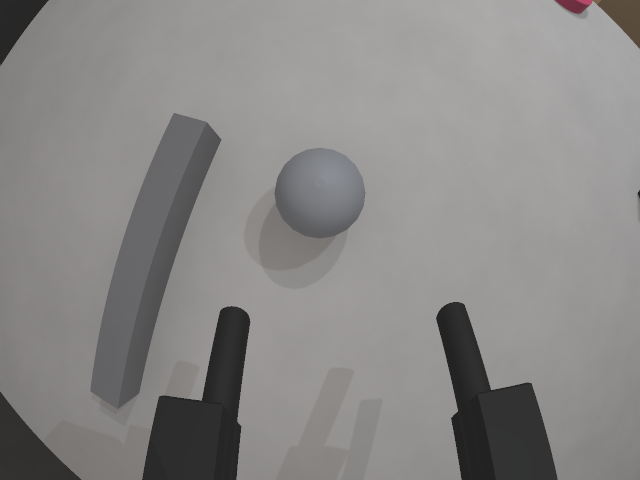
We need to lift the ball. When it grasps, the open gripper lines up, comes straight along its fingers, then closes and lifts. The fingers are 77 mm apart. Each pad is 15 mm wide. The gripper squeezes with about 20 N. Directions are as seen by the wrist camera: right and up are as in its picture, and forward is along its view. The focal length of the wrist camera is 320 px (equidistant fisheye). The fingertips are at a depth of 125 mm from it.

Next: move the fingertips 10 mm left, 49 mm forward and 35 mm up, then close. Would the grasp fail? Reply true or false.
true
